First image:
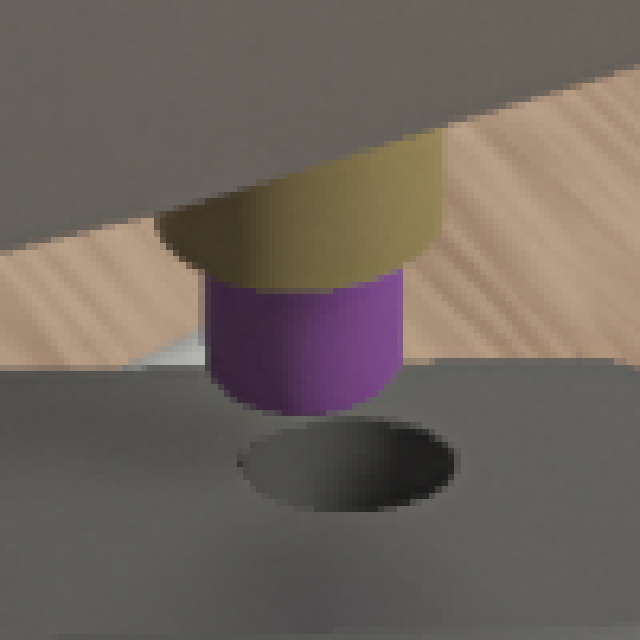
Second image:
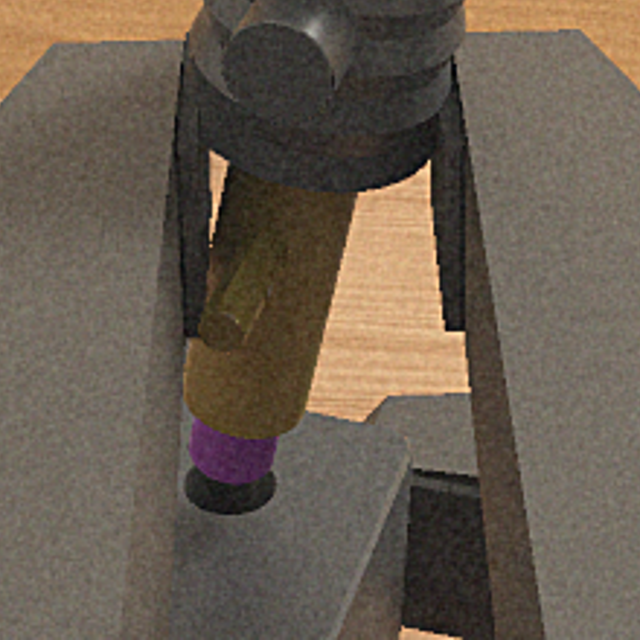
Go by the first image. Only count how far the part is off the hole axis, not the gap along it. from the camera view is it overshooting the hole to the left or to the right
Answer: to the left

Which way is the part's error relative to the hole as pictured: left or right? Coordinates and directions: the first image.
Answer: Left

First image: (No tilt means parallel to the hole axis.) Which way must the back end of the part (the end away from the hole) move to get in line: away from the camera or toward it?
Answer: Away from the camera
